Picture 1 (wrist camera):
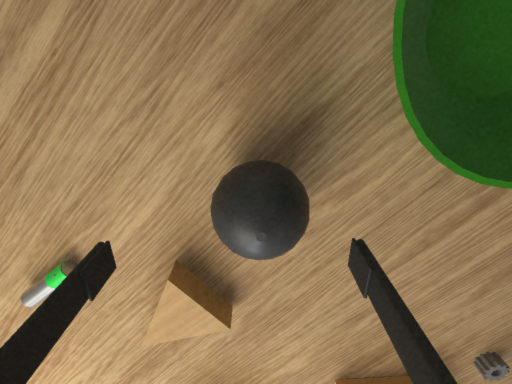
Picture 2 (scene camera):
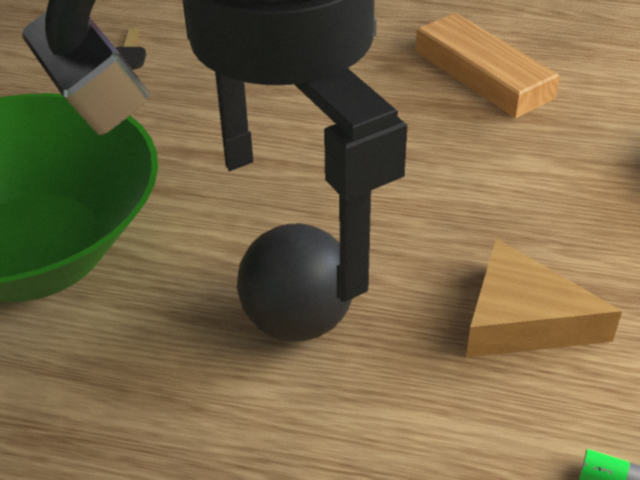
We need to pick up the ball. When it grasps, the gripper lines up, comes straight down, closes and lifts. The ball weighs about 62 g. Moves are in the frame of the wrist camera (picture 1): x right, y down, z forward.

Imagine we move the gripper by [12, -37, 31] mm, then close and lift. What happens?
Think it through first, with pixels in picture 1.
Open fingertips: [168, 170] and [352, 168]
Their height above the table: 38 mm
Way in: clear.
The fingers overlap it by 10 mm from their tips.
They meet a corner or a slope.
That's too steep for friction to hold.
Answer: It slips out as the fingers close.

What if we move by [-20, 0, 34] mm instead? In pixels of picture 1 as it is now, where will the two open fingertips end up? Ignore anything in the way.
[109, 238] and [290, 237]

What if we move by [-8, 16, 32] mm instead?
[130, 269] and [312, 267]

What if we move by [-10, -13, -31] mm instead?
[20, 234] and [352, 231]

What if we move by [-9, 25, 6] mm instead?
[101, 309] and [323, 307]

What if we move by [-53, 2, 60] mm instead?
[80, 235] and [232, 234]

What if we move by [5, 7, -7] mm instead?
[118, 276] and [369, 273]

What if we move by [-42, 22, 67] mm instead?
[102, 263] and [249, 261]

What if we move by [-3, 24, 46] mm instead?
[151, 276] and [316, 274]
